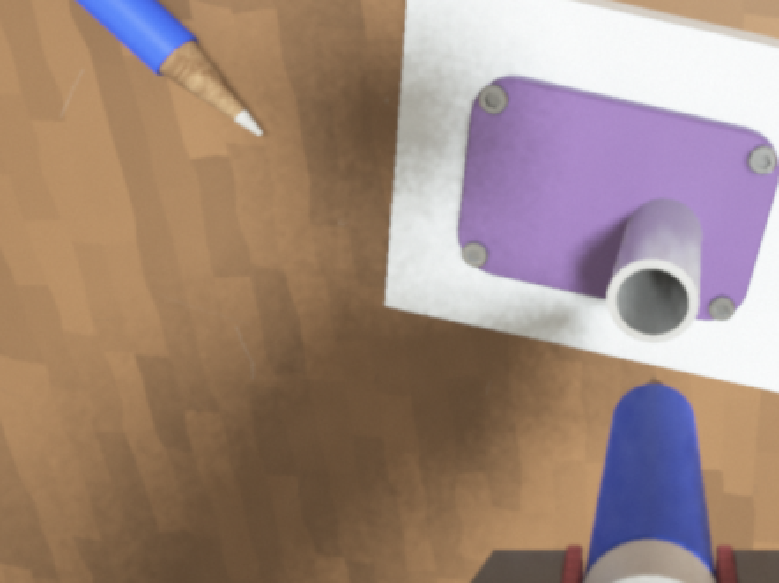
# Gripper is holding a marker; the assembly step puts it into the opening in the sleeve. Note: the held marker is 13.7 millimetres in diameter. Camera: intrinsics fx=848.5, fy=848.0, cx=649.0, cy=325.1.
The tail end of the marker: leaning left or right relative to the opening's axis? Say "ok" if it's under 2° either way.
ok
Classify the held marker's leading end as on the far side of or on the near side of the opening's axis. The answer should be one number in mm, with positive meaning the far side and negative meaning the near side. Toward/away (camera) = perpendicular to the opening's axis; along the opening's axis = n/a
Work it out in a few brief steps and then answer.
Leading end at (654,380), opening at (652,302)
Gap along the axis ≈ 16.0 mm
Pushed straight in, it lands at (659,342)
Its miss has a component of 38.9 px to the far side
Scale that way ≈ 4.32 px/mm
Offset = 38.9 / 4.32 = 9.0 mm
Answer: 9.0
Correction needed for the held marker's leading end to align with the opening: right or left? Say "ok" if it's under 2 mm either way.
left
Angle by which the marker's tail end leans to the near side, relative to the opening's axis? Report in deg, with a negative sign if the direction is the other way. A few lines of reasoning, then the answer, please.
Leading end at (654,380)
50 mm back along its center line: (652,479)
If it were straight, that would be at (630,559)
The difference has a component of 74.0 px to the near side
At about 5.74 px/mm, that's 74.0 / 5.74 = 12.9 mm
Its tail end leans asin(12.9 / 50) = 15° that way, so its leading end points to the far side
Answer: 15
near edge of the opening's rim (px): (657,268)
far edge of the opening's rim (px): (647,334)
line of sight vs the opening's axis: 25°
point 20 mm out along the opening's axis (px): (644,347)
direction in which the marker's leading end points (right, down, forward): [0.01, -0.20, 0.98]
